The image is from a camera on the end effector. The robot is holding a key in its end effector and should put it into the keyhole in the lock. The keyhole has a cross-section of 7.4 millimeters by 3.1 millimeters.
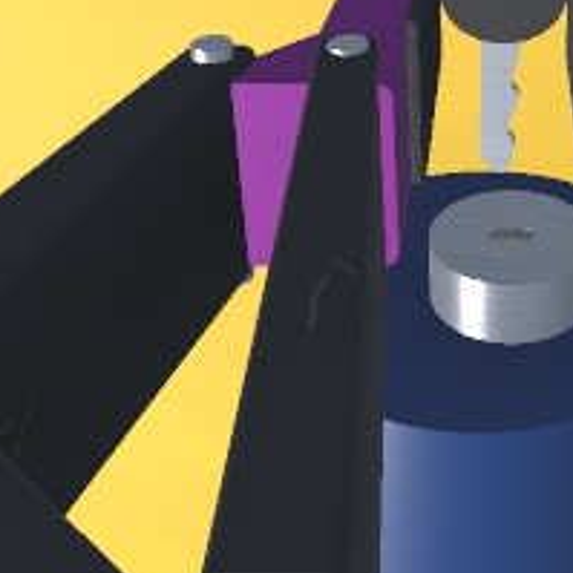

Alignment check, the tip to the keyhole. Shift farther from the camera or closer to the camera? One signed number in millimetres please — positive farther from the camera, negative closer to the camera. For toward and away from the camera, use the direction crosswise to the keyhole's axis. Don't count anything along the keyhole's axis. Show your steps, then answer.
Tip at (499, 168), keyhole at (511, 234)
Gap along the axis ≈ 11.0 mm
Pushed straight in, it lands at (499, 224)
Its miss has a component of 10.1 px farther from the camera
Scale that way ≈ 3.33 px/mm
Offset = 10.1 / 3.33 = 3.0 mm
=> -3.0
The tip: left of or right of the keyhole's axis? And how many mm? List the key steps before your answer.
Tip at (499, 168), keyhole at (511, 234)
Gap along the axis ≈ 11.0 mm
Pushed straight in, it lands at (499, 224)
Its miss has a component of 11.5 px left
Scale that way ≈ 5.84 px/mm
Offset = 11.5 / 5.84 = 2.0 mm
=> Left, 2.0 mm
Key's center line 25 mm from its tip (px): (502, 30)
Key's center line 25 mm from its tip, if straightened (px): (499, 32)
